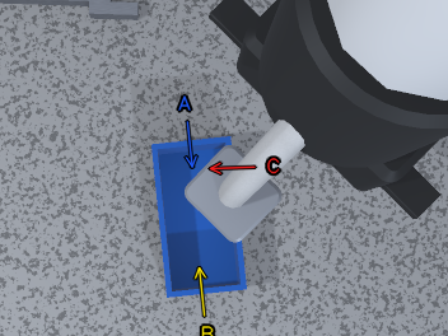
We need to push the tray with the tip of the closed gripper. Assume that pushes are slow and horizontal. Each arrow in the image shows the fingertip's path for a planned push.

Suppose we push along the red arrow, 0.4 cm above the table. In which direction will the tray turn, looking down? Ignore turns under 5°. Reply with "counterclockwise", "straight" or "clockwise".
counterclockwise
